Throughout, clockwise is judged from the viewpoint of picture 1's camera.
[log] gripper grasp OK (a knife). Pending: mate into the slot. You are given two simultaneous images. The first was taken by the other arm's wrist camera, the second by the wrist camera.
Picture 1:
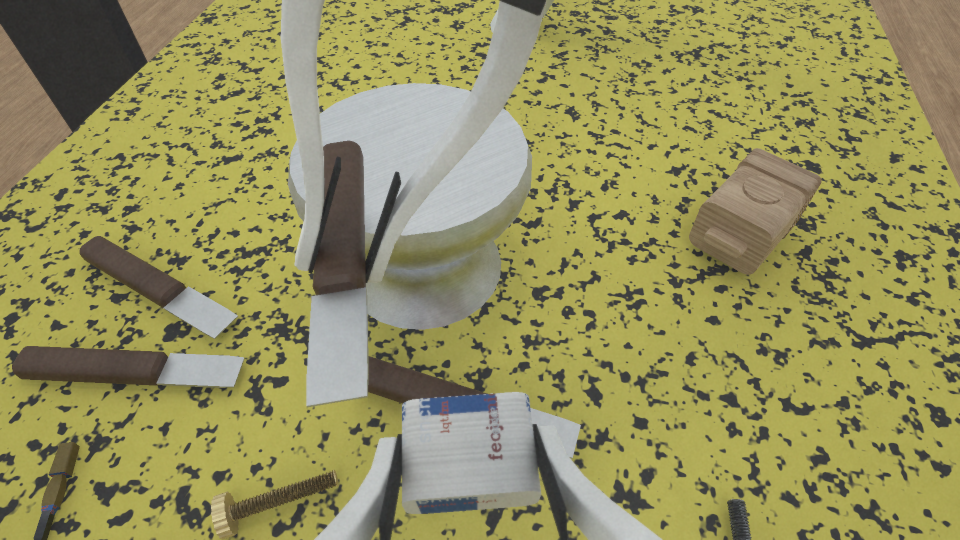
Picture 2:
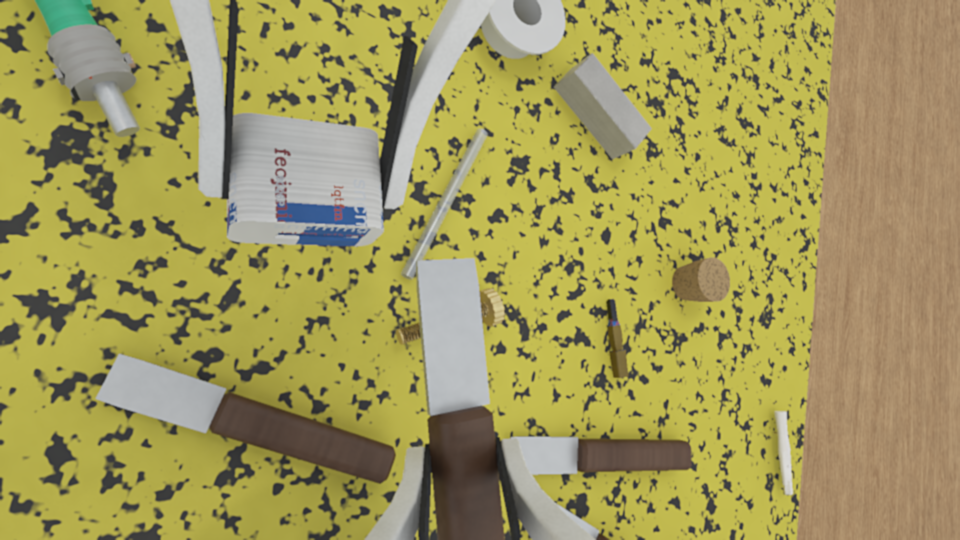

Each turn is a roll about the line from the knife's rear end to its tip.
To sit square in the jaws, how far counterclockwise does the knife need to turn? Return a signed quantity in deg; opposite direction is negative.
-28.2
